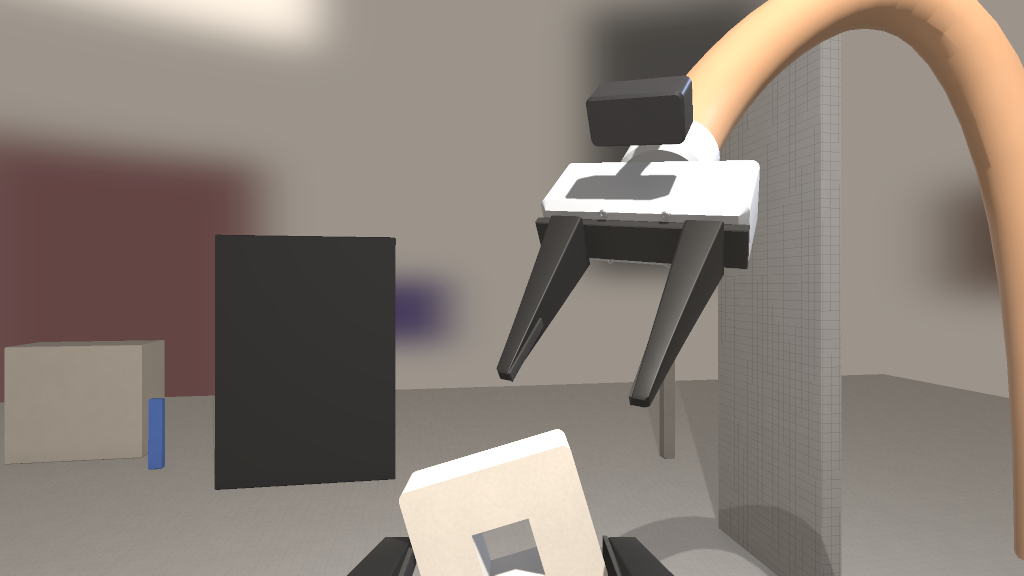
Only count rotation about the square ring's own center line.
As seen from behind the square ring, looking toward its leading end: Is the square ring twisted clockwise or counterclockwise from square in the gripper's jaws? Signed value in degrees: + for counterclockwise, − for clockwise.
+17
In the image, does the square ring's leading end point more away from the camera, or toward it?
away
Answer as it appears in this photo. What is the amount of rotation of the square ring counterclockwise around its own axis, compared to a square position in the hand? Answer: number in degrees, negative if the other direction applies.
+17
